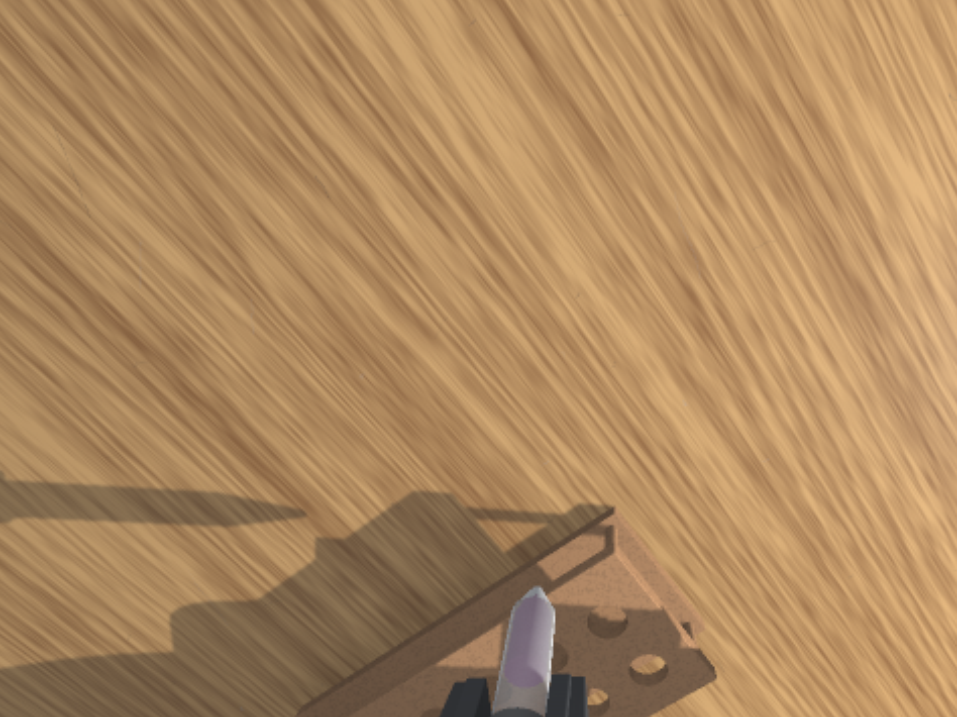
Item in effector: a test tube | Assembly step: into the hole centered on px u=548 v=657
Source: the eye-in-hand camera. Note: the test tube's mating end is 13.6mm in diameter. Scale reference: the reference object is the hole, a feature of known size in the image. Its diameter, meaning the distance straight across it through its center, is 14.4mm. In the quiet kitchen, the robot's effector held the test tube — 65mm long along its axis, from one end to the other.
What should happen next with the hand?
Tilt the test tube's rear end 3° left and 2° towards the camera, pivoting on its tip. Move the test tube 8 mm right and 32 mm away from the camera. Then push it straight in.
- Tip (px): (536, 590)
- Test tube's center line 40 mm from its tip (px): (523, 682)
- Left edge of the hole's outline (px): (529, 654)
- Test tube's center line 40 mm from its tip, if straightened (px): (517, 677)
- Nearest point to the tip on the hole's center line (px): (546, 670)
